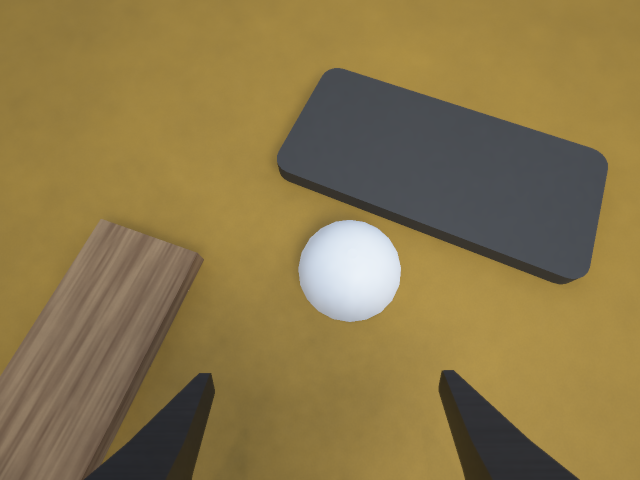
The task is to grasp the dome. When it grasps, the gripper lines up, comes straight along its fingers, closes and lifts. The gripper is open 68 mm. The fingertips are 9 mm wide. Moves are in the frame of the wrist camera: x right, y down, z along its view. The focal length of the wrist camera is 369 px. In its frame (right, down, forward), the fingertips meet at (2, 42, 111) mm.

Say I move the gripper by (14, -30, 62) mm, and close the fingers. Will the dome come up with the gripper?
Yes
